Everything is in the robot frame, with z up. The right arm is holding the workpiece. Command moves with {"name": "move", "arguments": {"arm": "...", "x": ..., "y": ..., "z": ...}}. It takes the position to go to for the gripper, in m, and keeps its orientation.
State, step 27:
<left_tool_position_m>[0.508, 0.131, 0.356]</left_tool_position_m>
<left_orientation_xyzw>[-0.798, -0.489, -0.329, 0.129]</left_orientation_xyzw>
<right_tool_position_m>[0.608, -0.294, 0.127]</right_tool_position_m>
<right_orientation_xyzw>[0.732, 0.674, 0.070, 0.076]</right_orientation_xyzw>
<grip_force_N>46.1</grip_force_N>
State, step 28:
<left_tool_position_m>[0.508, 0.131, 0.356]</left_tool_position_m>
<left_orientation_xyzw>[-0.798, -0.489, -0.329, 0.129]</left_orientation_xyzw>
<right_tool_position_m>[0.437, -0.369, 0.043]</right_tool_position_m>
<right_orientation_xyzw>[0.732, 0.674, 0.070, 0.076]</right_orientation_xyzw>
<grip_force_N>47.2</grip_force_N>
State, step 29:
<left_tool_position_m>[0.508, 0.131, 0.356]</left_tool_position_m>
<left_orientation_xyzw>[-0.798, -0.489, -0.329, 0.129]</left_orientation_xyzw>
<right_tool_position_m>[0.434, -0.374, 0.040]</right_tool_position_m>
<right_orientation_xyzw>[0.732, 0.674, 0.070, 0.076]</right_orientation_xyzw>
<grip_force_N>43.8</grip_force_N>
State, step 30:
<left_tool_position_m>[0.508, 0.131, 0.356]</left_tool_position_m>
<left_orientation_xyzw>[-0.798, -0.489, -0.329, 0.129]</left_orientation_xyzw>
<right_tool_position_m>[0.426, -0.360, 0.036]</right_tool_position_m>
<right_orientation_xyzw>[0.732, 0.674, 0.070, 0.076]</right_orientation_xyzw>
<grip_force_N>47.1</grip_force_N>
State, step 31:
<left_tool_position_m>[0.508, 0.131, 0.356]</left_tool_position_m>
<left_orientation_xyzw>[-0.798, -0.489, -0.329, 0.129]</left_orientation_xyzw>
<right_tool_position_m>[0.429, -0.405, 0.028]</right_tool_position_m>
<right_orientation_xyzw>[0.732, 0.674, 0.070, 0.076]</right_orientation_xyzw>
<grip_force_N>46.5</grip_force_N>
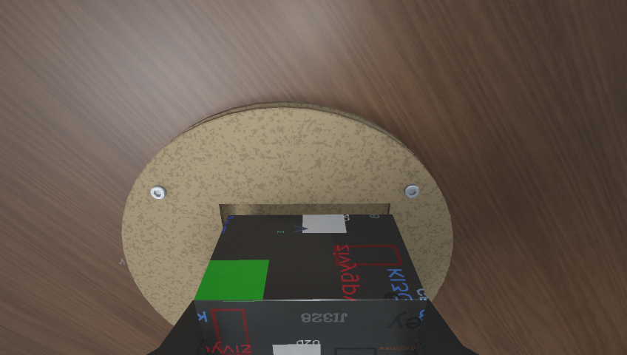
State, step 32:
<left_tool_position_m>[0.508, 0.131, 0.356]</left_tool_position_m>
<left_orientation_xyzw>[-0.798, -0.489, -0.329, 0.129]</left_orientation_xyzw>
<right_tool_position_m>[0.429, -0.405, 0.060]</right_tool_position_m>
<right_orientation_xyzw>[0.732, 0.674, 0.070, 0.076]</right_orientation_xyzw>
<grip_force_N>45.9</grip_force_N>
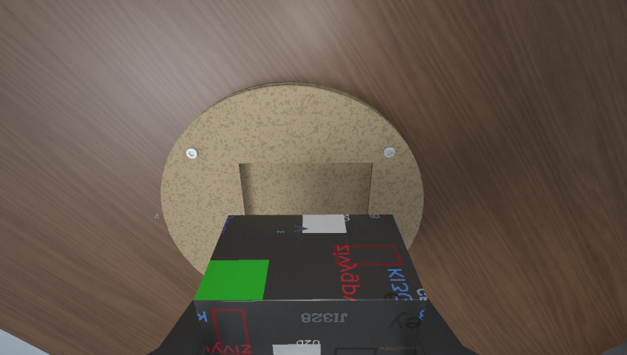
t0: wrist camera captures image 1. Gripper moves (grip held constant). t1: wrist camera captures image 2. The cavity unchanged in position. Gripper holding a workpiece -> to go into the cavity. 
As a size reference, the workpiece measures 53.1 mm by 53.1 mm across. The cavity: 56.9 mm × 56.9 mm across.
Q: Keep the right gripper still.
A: {"name": "move", "arguments": {"arm": "right", "x": 0.429, "y": -0.405, "z": 0.060}}

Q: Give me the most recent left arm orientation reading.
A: [-0.798, -0.489, -0.329, 0.129]
